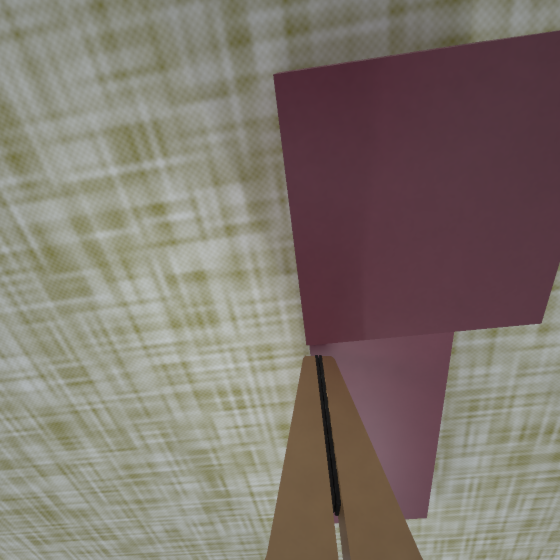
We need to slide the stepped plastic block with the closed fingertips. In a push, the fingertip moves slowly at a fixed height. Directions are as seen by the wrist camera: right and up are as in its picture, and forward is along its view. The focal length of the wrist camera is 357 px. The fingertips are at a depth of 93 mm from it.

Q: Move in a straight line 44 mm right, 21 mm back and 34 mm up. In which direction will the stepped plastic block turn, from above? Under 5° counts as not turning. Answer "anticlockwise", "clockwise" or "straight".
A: straight

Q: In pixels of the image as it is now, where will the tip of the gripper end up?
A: (545, 213)
